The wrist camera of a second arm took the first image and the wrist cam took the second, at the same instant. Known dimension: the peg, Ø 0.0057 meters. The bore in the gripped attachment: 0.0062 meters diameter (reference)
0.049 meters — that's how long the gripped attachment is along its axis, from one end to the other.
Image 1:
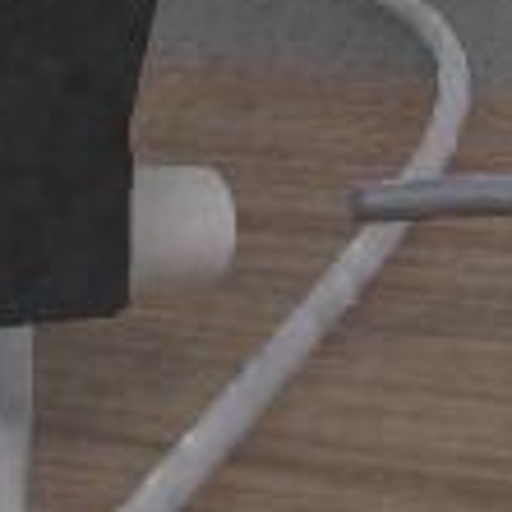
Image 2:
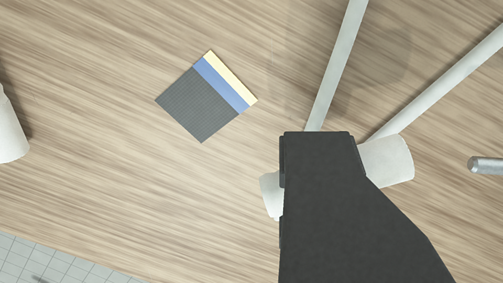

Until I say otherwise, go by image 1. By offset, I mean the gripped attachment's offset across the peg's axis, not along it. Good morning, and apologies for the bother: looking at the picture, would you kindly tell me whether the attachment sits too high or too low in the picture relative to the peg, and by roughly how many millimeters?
Too low, by 1.7 mm

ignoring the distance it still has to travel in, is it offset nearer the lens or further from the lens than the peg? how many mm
further from the lens, 0.8 mm

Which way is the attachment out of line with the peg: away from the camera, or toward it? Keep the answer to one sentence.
It is out of line away from the camera.

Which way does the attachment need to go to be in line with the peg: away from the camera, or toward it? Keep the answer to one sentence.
It needs to go toward the camera.

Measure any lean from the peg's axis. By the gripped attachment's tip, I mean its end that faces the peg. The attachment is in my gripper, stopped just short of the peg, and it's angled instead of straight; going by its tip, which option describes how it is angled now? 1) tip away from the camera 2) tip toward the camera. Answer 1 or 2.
1

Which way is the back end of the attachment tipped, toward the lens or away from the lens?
Toward the lens
